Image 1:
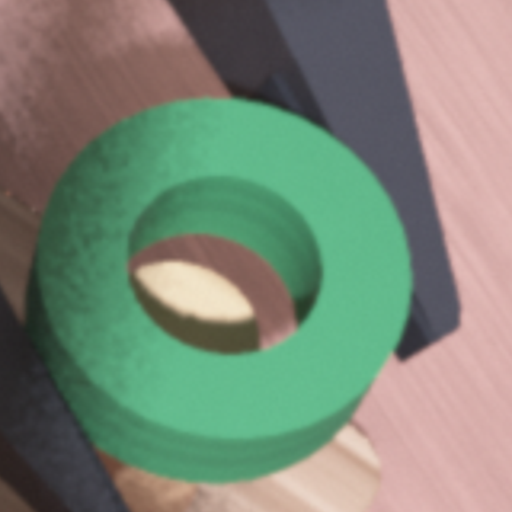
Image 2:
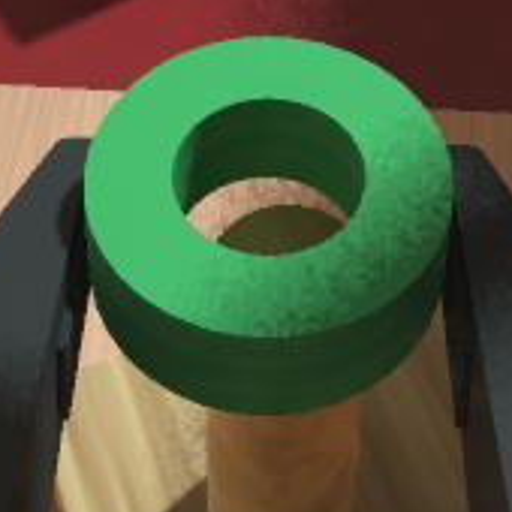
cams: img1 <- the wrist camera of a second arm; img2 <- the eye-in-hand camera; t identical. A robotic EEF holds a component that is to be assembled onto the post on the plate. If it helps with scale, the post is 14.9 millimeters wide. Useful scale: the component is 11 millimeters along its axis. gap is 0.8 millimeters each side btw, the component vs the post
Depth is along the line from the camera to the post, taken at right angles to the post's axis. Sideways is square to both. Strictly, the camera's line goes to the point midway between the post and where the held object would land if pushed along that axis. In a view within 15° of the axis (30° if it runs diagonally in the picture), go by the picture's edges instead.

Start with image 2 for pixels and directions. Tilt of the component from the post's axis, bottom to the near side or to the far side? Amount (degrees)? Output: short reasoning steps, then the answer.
Bottom at (267, 253)
10 mm back along its center line: (268, 178)
If it were straight, that would be at (268, 178)
The difference has a component of 0.0 px to the near side
At about 9.51 px/mm, that's 0.0 / 9.51 = 0.0 mm
Its back end leans asin(0.0 / 10) = 0° that way
Answer: 0°

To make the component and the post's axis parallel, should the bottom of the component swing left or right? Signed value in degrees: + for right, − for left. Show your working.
Bottom at (267, 253)
10 mm back along its center line: (268, 178)
If it were straight, that would be at (268, 178)
The difference has a component of 0.0 px right
At about 11.72 px/mm, that's 0.0 / 11.72 = 0.0 mm
Its back end leans asin(0.0 / 10) = 0° that way
Answer: 0

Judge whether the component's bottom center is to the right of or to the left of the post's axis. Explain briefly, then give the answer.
Bottom at (267, 253), post at (288, 272)
Gap along the axis ≈ 2.4 mm
Pushed straight on, it lands at (266, 270)
Its miss has a component of 22.3 px left
Scale that way ≈ 11.18 px/mm
Offset = 22.3 / 11.18 = 2.0 mm
Answer: Left
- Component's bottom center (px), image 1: (201, 318)
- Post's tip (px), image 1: (176, 338)
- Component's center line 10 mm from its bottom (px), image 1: (222, 268)
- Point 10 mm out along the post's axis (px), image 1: (196, 289)
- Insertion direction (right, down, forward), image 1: [-0.04, 0.32, 0.95]
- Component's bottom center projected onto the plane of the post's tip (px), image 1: (196, 330)

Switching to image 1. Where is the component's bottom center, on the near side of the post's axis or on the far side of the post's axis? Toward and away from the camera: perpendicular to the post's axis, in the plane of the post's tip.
Far side
